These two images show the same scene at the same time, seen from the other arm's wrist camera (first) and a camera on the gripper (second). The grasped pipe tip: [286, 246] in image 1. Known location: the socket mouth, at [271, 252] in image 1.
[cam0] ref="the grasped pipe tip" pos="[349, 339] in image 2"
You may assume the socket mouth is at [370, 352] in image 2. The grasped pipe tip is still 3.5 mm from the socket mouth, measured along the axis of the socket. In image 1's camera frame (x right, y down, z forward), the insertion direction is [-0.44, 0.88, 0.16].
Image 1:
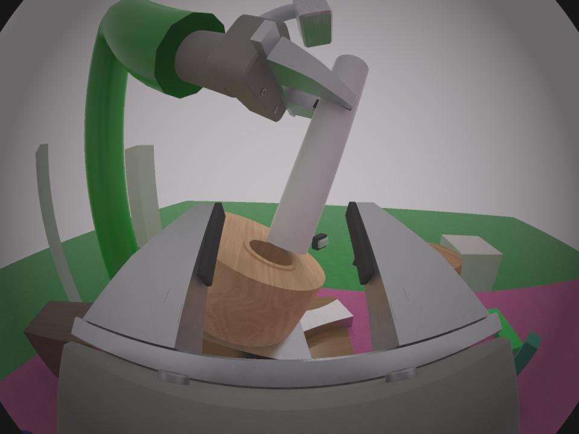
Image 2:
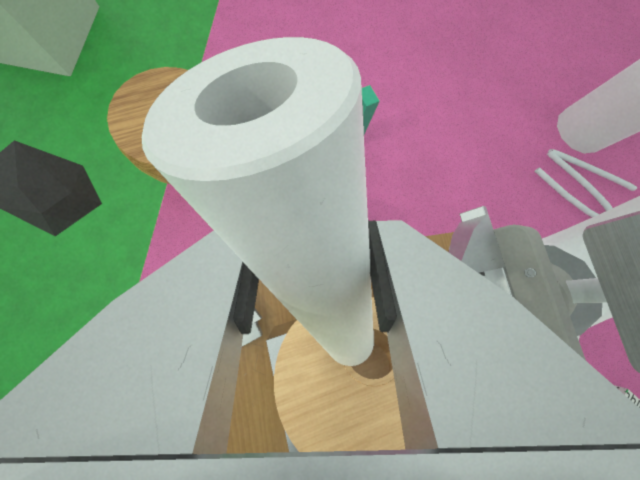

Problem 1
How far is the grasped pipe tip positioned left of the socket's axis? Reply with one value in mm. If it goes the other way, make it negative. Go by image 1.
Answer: -5.9
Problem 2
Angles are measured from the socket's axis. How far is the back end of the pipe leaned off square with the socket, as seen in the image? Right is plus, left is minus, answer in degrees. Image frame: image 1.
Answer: -7°
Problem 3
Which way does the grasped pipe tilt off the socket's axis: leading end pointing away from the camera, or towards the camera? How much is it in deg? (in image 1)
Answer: 8° towards
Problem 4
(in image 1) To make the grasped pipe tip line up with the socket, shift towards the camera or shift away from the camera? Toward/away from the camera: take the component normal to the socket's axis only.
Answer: Towards
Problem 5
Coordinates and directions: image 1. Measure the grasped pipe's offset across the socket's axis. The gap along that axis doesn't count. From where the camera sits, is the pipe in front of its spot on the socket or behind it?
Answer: behind
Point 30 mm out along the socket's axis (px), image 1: [297, 200]
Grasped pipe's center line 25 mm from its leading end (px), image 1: [301, 205]
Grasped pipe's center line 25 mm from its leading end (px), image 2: [344, 328]
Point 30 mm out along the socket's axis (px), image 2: [378, 331]
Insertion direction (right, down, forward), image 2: [0.04, 0.62, 0.78]
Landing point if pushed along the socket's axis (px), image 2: [349, 341]
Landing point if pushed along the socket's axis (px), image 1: [283, 251]
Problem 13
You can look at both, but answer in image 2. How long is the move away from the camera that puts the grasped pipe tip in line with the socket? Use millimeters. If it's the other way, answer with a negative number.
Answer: -1.5
